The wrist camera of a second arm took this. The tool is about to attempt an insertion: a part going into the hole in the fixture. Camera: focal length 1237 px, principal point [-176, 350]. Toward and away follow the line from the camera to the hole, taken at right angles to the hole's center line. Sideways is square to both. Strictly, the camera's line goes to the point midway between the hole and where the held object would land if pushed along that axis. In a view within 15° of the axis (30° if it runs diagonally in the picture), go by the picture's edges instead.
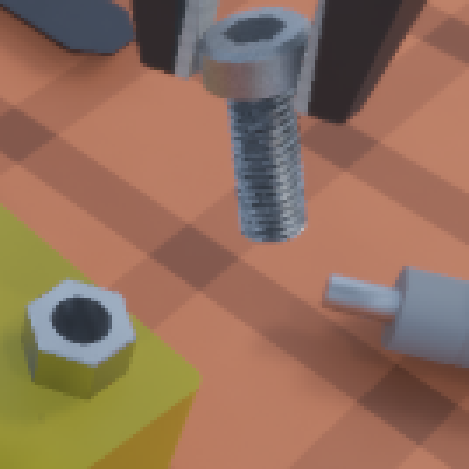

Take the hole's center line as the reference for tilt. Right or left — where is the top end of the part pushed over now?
It is pushed over to the left.
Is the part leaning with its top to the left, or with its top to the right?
Top to the left
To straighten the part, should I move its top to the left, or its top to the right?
Top to the right
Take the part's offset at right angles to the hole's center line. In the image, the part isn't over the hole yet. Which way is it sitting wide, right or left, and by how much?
Right, 25.2 mm
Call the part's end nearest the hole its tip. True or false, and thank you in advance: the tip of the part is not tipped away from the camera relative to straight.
True
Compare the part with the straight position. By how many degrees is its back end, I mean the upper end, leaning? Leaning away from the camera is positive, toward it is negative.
+10°
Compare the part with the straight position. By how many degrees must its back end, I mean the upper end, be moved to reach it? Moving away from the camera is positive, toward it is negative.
-10°
